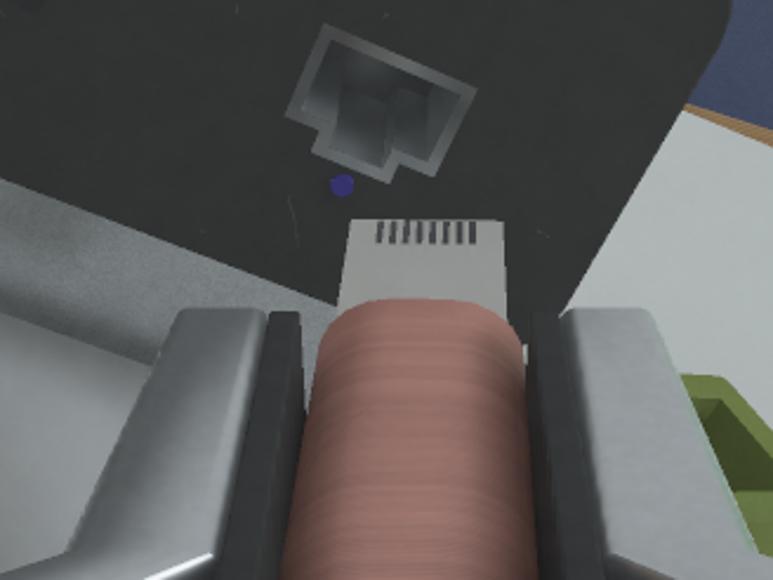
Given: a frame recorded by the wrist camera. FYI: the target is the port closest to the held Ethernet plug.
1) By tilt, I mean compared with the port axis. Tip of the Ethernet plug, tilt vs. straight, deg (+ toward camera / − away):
2°
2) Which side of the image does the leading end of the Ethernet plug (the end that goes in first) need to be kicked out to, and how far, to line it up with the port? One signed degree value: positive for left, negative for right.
2°
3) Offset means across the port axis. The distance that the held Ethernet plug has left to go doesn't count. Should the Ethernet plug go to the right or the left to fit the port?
It should go to the left.
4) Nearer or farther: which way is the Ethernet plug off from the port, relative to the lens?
Farther
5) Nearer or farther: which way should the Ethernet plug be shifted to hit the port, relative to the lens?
Nearer
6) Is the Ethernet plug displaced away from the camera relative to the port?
Yes
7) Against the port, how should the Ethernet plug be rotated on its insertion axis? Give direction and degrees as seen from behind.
Clockwise 24°
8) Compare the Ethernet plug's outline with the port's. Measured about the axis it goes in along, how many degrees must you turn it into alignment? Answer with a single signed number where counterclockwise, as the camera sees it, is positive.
-24 degrees
